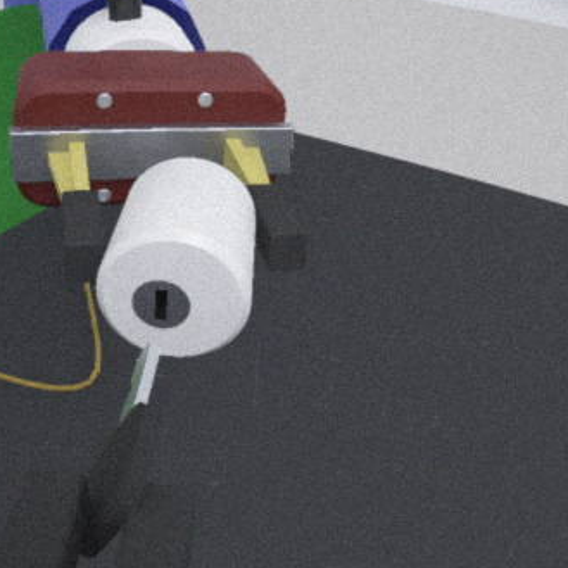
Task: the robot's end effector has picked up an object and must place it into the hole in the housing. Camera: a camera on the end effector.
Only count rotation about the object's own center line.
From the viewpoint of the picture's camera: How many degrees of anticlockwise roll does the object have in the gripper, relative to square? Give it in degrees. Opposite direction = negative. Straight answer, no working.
-27
